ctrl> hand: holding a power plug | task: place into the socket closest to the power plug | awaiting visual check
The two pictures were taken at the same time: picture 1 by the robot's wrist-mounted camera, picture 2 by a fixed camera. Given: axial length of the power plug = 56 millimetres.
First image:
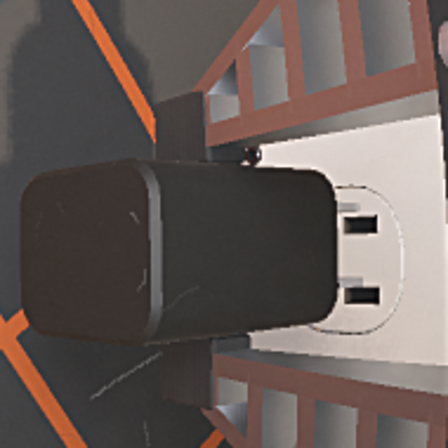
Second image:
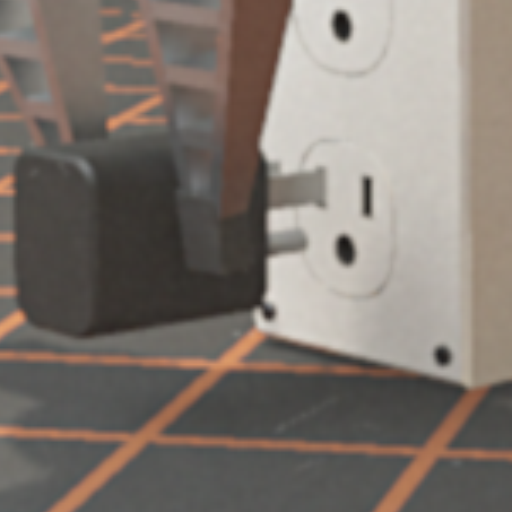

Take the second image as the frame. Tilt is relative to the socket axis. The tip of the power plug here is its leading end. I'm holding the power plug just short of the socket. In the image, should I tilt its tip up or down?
Up
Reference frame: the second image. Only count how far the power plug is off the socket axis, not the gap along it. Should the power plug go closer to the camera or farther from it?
Closer
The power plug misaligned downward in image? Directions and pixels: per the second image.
No
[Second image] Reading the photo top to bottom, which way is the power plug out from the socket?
Toward the top
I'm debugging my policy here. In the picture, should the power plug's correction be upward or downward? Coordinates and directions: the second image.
Downward
